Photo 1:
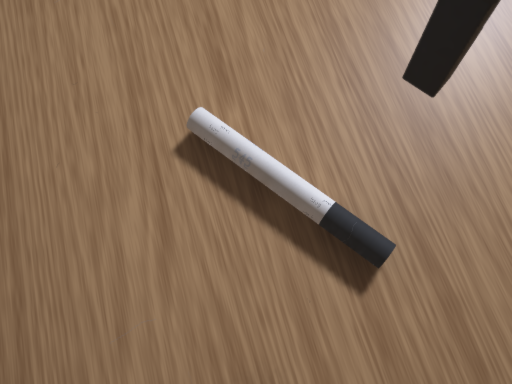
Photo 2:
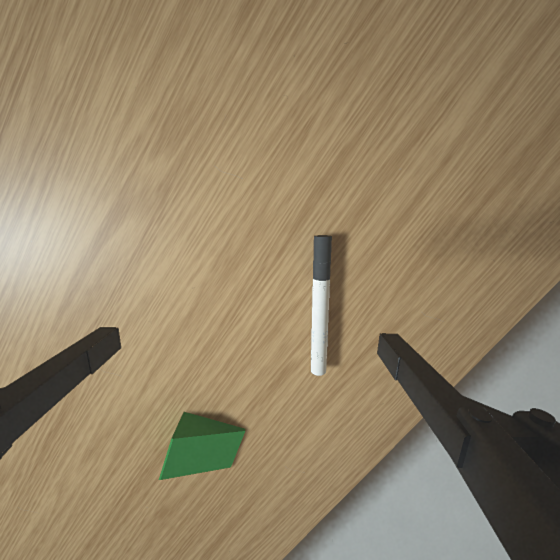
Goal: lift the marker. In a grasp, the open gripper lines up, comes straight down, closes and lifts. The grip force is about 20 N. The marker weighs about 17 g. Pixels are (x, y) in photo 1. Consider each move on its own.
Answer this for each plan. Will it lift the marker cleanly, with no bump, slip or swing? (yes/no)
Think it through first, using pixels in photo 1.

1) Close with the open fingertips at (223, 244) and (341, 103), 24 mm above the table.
Way in: clear.
Between the pads: nothing. They close 8 mm short of it.
Answer: no

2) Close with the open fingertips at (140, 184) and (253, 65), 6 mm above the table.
Way in: clear.
The fingers overlap it by 10 mm from their tips.
Width at the pads: 15 mm
Once gripped, the pads press on it head-on.
Weight: about 17 g
Center of mass: (285, 183), 68 mm horizontally from the middle of where it's gripped
The pads can hold that.
Answer: yes

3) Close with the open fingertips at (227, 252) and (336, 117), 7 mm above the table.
Way in: clear.
The fingers overlap it by 9 mm from their tips.
Width at the pads: 15 mm
Once gripped, the pads press on it head-on.
Weight: about 17 g
Center of mass: (285, 183), 1 mm horizontally from the middle of where it's gripped
The pads can hold that.
Answer: yes
